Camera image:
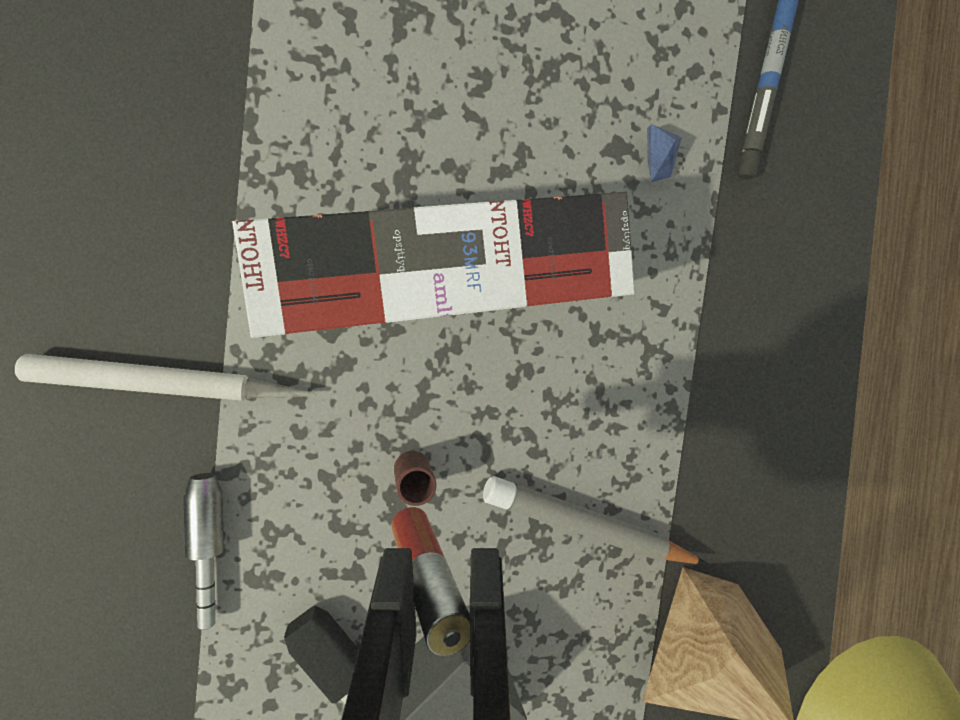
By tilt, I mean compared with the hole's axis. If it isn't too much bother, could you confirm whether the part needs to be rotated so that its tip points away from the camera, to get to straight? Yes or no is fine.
Yes
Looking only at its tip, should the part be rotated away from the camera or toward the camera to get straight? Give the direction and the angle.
Away from the camera, 11°
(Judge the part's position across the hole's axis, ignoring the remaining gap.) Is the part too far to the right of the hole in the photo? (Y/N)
N
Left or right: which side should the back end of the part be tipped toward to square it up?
Left
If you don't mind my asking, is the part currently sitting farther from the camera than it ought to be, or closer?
closer
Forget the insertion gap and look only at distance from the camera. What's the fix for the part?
Move it away from the camera.
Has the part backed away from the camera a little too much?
No
